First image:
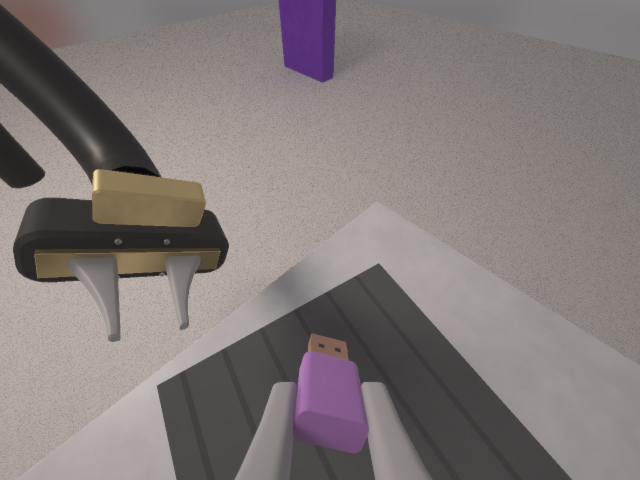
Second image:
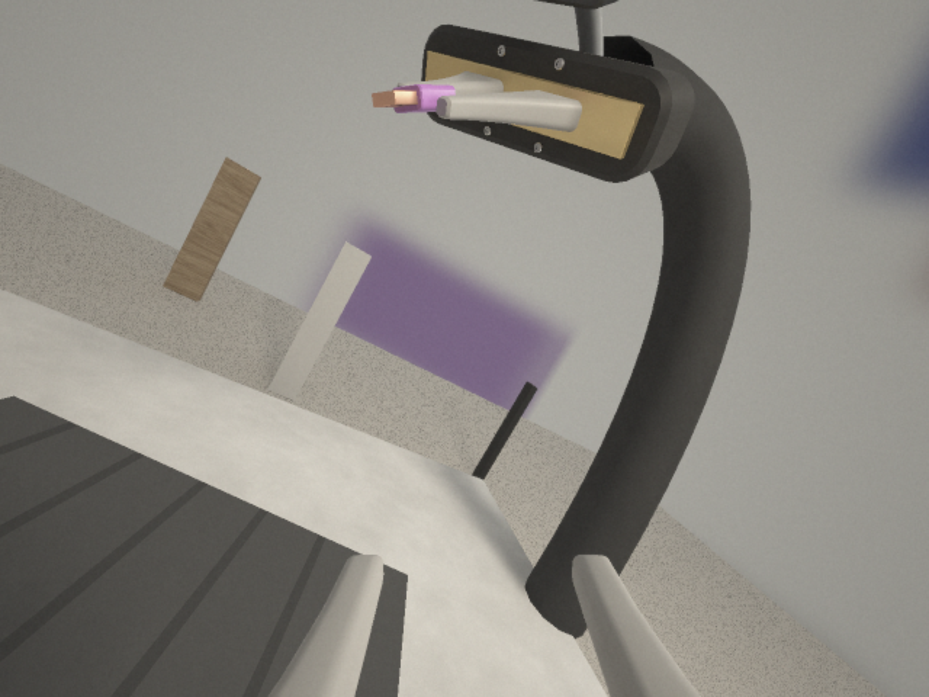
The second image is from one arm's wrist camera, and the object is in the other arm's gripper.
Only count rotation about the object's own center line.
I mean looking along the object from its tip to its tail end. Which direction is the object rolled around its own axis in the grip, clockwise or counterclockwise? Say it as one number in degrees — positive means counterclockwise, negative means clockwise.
16.1

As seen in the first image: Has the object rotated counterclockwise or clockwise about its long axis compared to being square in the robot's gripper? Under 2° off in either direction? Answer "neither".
Clockwise

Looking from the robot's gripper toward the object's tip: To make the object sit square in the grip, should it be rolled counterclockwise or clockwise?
Counterclockwise
